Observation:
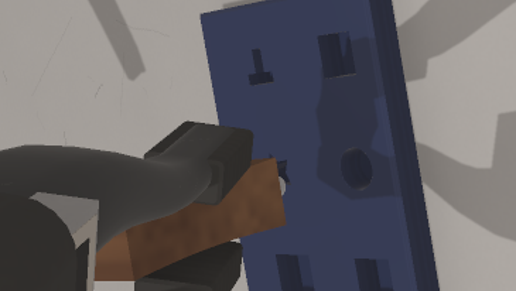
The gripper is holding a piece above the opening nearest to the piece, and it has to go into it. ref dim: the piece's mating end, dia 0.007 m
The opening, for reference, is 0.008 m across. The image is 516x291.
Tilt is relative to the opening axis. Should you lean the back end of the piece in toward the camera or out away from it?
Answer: away
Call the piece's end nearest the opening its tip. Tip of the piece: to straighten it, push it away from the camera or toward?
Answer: Toward
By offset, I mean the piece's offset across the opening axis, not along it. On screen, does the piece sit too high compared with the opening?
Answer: Yes
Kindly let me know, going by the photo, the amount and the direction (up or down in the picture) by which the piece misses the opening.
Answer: Up, 1 mm
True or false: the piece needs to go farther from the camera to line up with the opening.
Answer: False
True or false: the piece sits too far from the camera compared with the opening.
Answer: True
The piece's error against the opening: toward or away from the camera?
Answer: Away
